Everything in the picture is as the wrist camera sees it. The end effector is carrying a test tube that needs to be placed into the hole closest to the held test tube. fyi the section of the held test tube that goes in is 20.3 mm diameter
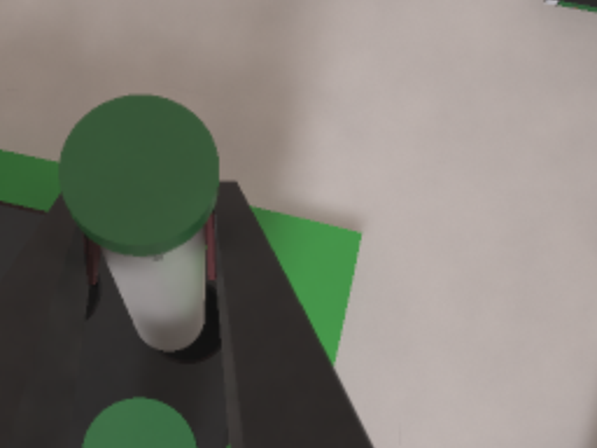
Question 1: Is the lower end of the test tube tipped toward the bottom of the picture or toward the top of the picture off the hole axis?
down
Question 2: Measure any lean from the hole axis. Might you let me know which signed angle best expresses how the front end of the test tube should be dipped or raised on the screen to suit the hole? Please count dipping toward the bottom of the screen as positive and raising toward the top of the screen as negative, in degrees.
-2°
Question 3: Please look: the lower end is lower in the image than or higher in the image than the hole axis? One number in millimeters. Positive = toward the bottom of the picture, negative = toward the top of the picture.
-0.7
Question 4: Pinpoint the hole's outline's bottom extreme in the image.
x=187, y=360
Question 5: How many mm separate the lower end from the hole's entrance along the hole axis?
Unclear when looking along the axis: about 1 to 27 mm. A side view would settle it.
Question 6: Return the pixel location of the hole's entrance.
x=187, y=321
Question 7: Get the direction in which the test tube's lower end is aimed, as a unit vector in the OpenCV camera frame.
[0.08, 0.22, 0.97]
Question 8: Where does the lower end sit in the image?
x=169, y=316
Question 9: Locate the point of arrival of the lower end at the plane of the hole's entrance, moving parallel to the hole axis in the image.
x=169, y=318
